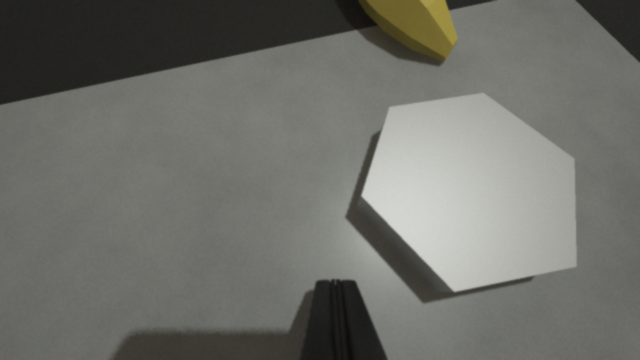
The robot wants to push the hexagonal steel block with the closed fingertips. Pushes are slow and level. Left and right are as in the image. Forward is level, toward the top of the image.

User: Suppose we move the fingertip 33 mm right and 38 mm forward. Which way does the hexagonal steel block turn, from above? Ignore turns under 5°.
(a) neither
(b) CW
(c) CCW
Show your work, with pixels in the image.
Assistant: The push goes from (335, 285) to (427, 170).
In the image, it goes mostly up.
The center of mass is at (460, 185). Projected to the push's height, it's at (463, 182).
The push's line passes left of the center of mass.
Pushing up, left of the center of mass, turns it clockwise.
Answer: b
